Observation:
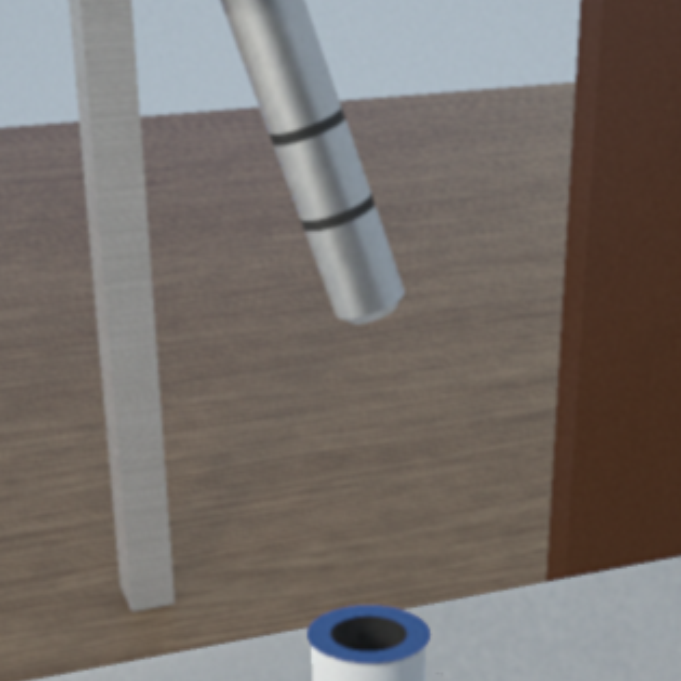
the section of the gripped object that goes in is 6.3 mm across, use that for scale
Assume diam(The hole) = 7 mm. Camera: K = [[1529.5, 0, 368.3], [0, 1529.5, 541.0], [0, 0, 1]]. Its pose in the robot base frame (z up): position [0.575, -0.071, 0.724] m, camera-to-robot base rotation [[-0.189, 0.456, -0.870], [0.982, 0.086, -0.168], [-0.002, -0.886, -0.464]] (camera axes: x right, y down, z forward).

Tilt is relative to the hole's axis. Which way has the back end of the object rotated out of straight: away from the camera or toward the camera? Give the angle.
Toward the camera, 3°
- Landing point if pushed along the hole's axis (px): [373, 597]
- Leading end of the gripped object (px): [373, 312]
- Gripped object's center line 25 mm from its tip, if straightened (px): [373, 9]
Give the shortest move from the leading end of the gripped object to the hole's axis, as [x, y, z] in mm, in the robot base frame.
[7.3, 1.0, 0.4]
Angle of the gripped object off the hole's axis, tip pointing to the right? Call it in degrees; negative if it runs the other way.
+19
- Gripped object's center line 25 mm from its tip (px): [272, 28]
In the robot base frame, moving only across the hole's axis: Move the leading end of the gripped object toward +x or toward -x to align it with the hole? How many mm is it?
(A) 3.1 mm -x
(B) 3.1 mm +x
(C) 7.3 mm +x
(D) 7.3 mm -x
C
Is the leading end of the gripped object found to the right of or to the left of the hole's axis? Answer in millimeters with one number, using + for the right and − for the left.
+0.4
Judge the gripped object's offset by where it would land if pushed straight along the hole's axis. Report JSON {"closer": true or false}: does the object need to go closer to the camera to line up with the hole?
{"closer": true}
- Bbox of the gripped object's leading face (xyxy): [349, 301, 397, 323]
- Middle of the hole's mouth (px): [368, 633]
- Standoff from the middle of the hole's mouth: 27.7 mm
